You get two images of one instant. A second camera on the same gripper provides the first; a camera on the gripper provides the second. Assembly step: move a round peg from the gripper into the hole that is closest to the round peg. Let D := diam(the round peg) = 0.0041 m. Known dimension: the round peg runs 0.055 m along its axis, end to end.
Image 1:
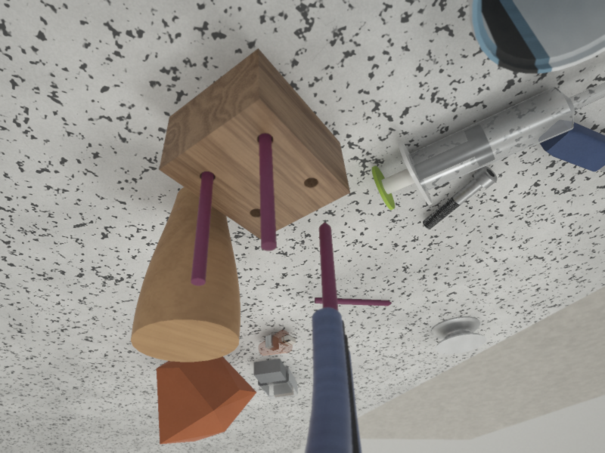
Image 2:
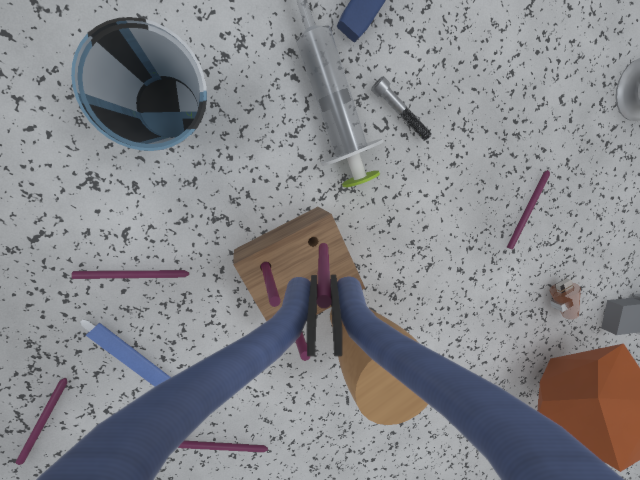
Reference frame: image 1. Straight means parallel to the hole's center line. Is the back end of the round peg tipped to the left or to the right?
left
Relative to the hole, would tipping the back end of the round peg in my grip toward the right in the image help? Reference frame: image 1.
Yes
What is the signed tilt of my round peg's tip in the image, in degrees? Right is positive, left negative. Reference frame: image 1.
3°
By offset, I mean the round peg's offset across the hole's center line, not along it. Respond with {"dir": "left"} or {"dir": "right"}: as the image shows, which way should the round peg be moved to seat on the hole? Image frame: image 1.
{"dir": "left"}
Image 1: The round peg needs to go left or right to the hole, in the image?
Left
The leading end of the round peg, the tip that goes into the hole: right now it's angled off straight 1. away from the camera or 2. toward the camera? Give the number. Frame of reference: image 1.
1
